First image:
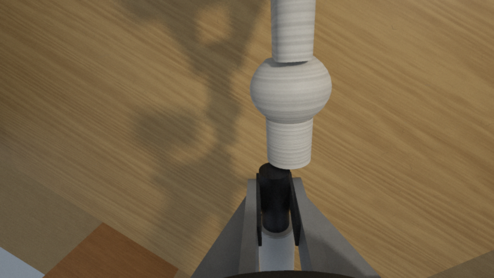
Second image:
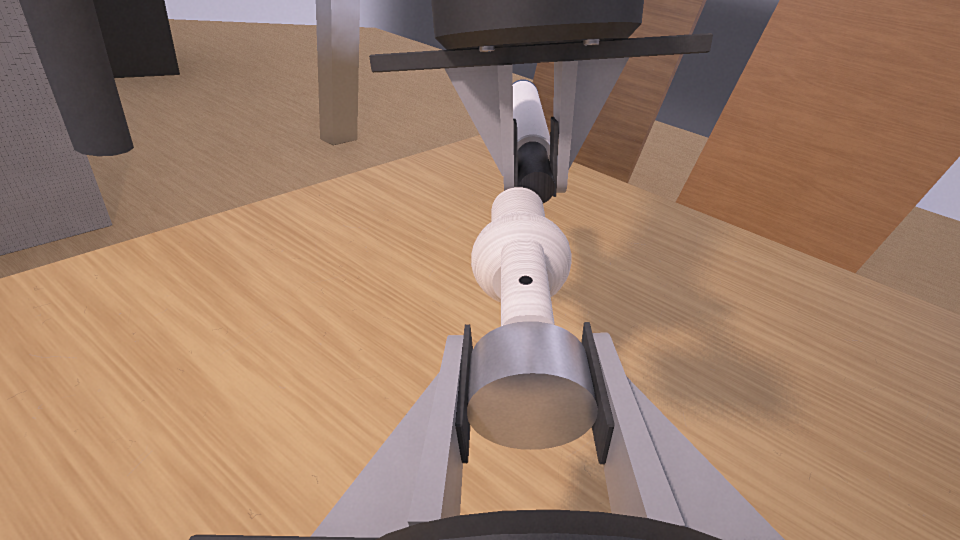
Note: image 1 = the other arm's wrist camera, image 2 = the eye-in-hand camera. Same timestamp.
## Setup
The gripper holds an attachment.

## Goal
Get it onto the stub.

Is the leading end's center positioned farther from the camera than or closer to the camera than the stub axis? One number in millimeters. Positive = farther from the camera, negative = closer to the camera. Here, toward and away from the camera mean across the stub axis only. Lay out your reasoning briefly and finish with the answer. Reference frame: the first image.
The first image: leading end at (288, 157), stub at (274, 170)
The second image: leading end at (517, 210), stub at (536, 188)
Let g be the gap along the axis, d the offset away from the first image's camera, and s the offset to the right in the first image
s ≈ 6.7 mm
In the first image it looks 5.9 mm out along the axis: 0.83 g + 0.56 d - 0.02 s = 5.9
In the second image it looks 7.2 mm out along the axis: 0.45 g + 0.86 d - 0.22 s = 7.2
Solving: g = 0.7 mm, d = 9.7 mm
Final answer: 9.7
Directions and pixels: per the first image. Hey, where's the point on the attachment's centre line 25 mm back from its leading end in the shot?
(289, 109)
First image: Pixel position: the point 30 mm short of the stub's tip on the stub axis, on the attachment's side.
(272, 106)
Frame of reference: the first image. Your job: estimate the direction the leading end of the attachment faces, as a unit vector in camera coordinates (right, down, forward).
[0.07, 0.90, 0.43]
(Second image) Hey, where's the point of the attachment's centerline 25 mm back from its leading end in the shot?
(519, 245)
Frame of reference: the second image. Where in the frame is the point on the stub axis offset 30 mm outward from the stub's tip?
(543, 229)
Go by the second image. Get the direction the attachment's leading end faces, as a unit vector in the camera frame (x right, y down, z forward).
[0.04, -0.61, 0.79]
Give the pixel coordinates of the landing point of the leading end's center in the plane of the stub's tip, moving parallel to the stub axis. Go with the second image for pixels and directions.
(517, 209)
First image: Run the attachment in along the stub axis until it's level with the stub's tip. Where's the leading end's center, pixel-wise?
(288, 159)
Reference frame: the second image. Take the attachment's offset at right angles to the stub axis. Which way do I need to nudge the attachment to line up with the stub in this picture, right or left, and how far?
Right, 8.5 mm
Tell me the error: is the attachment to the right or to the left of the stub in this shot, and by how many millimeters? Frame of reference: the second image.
To the left, 8.5 millimeters
